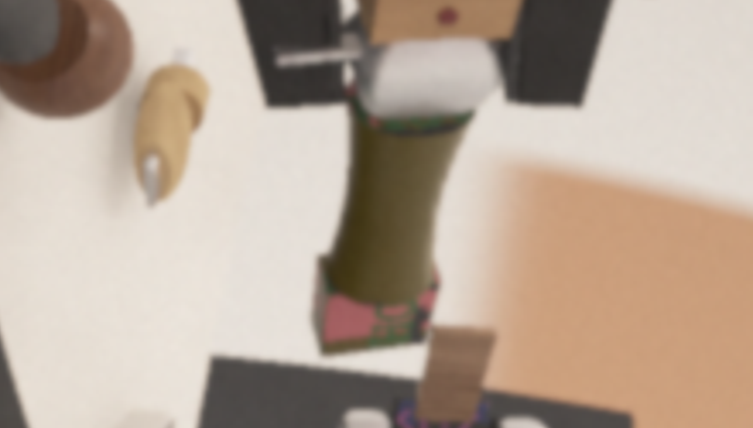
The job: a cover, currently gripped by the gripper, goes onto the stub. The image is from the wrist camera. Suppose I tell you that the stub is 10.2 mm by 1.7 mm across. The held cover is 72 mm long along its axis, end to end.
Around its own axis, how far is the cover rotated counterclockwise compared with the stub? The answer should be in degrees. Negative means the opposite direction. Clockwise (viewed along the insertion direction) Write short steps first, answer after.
Across its leading end, its midline runs from (314, 338) to (419, 324)
Matched to the stub, that would run from (313, 328) to (421, 335)
So it's rolled about 14° counterclockwise
Answer: 14

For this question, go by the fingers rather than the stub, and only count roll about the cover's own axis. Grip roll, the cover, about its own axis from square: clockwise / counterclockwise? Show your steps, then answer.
Across its leading end, its midline runs from (314, 338) to (419, 324)
Square in the fingers, that would run from (313, 328) to (421, 334)
So it's rolled about 13° counterclockwise
Answer: counterclockwise

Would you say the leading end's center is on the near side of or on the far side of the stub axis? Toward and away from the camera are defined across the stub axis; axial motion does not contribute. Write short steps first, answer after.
Leading end at (367, 331), stub at (465, 328)
Gap along the axis ≈ 0.5 mm
Pushed straight on, it lands at (367, 333)
Its miss has a component of 21.3 px to the near side
Scale that way ≈ 5.22 px/mm
Offset = 21.3 / 5.22 = 4.1 mm
Answer: near side

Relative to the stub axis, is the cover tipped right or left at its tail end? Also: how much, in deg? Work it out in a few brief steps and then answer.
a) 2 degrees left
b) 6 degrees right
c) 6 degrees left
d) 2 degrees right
Leading end at (367, 331)
50 mm back along its center line: (412, 93)
If it were straight, that would be at (393, 92)
The difference has a component of 19.0 px right
At about 8.84 px/mm, that's 19.0 / 8.84 = 2.1 mm
Its tail end leans asin(2.1 / 50) = 2° that way, so its leading end points left
Answer: d

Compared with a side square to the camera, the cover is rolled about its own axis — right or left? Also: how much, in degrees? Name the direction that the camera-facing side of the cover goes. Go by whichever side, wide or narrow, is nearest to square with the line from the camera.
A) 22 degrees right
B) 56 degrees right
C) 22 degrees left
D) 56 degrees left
A
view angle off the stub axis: 36 degrees
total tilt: 3 degrees
